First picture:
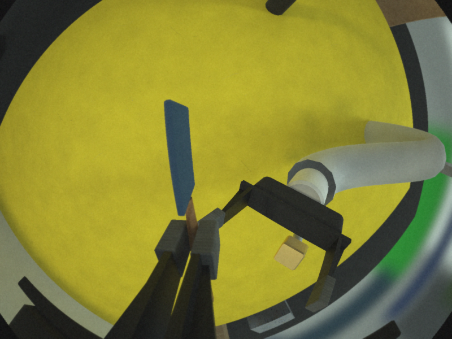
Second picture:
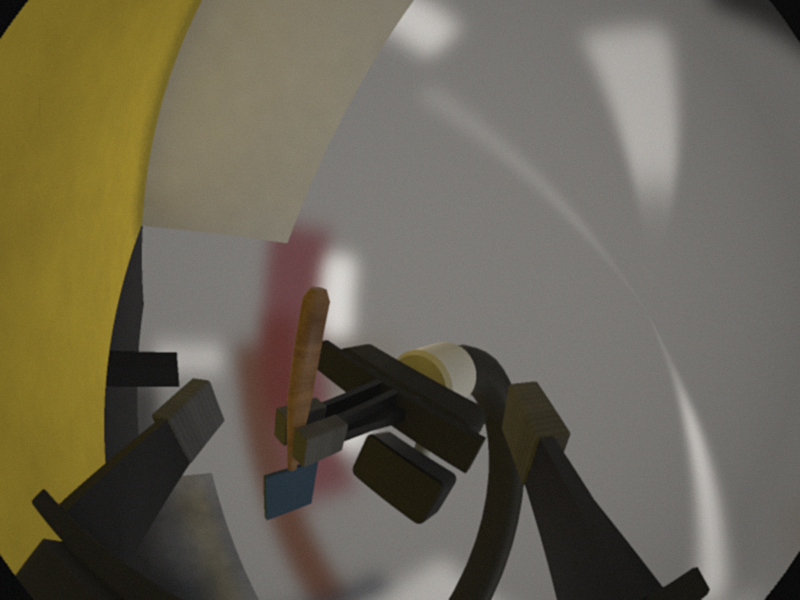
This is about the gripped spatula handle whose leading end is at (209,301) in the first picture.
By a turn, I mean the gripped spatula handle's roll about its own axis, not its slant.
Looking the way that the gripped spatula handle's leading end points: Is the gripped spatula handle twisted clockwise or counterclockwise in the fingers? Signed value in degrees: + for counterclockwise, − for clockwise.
5
